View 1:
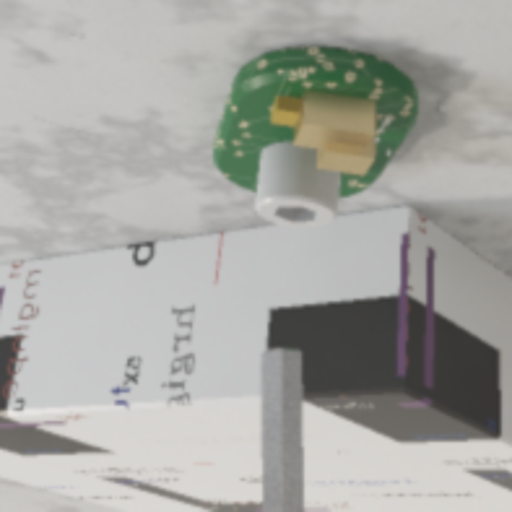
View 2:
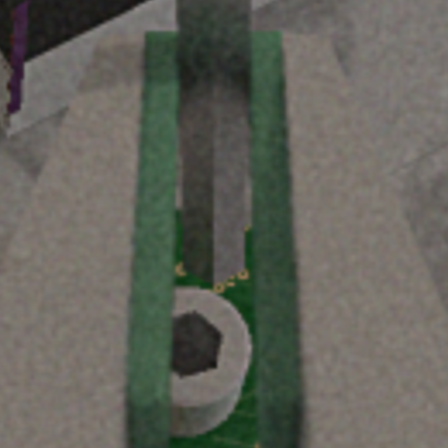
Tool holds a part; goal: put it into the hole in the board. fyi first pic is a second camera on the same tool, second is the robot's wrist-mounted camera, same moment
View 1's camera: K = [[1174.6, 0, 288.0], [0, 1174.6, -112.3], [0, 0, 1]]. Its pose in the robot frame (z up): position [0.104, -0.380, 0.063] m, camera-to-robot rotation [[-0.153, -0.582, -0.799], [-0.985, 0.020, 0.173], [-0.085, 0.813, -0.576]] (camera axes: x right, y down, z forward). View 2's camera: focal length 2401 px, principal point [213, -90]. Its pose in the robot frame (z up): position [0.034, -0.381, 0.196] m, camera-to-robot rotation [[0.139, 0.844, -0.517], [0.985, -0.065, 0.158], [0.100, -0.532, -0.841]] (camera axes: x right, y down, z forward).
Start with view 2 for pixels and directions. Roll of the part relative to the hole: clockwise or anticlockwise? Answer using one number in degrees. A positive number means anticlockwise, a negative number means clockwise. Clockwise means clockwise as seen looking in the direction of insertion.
+11
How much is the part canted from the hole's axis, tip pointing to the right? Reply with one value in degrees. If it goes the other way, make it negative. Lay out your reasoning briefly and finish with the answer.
Tip at [213, 255]
30 mm back along its center line: [213, 61]
If it were straight, that would be at [259, 66]
The difference has a component of 45.8 px to the left
At about 15.29 px/mm, that's 45.8 / 15.29 = 3.0 mm
Its rear end leans asin(3.0 / 30) = 6° that way, so its tip points to the right
So: +6
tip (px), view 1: [281, 352]
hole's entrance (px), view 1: [296, 214]
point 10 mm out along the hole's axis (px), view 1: [289, 295]
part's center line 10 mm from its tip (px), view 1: [282, 445]
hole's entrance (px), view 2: [188, 344]
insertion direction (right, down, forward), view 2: [-0.10, 0.53, 0.84]
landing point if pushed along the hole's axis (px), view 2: [193, 338]
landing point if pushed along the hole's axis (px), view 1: [293, 215]
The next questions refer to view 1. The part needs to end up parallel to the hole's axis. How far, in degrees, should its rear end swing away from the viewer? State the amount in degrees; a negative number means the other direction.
0
